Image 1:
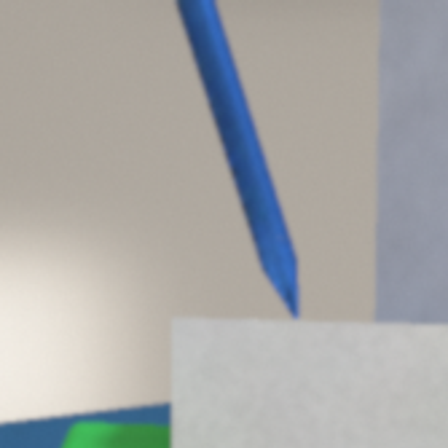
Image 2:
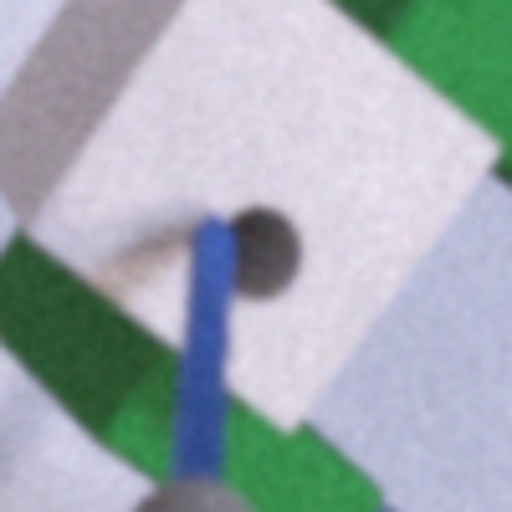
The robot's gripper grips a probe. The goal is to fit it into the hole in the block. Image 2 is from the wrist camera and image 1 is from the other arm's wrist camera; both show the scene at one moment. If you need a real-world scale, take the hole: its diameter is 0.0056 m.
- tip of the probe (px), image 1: (297, 318)
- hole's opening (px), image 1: (289, 321)
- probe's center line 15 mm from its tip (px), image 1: (229, 108)
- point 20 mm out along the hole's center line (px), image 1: (295, 14)
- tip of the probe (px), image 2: (214, 213)
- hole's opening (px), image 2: (257, 254)
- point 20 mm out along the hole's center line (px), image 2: (320, 309)
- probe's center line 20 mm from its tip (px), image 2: (204, 371)
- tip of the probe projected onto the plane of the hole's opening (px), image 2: (214, 213)
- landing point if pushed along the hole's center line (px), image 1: (297, 321)
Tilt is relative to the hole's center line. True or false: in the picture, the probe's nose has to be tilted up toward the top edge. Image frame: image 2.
False
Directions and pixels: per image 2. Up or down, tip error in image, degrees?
Up 16°
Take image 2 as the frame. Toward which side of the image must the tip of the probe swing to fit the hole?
Left
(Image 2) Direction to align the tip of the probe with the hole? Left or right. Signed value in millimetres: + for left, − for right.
-2.7
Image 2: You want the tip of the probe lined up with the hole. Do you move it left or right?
right
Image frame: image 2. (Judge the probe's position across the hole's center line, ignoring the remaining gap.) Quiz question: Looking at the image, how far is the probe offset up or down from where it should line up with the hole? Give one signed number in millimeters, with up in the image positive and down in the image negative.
+2.4 mm
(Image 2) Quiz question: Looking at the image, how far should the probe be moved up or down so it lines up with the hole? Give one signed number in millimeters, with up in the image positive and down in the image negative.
-2.4 mm
